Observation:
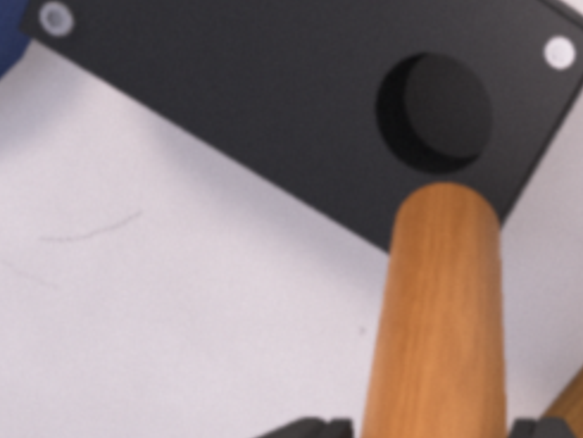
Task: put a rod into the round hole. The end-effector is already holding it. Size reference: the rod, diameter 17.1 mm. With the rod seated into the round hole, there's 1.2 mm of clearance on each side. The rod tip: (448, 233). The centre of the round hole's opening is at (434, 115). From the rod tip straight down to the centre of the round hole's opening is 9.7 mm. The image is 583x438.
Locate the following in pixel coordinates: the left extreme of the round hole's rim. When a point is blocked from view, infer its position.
(375, 115)

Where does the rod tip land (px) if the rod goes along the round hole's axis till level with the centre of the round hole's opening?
(458, 222)

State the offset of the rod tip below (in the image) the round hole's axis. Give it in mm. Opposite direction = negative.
18

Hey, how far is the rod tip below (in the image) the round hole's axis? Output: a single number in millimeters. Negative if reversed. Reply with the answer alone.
18

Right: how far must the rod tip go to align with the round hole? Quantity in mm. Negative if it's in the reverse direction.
-3

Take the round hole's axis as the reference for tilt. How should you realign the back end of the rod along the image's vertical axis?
Tilt it up

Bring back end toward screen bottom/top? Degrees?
Toward screen top, 10.6°

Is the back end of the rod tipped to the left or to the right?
right

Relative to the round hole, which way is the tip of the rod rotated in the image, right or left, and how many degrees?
Left, 8.2 degrees
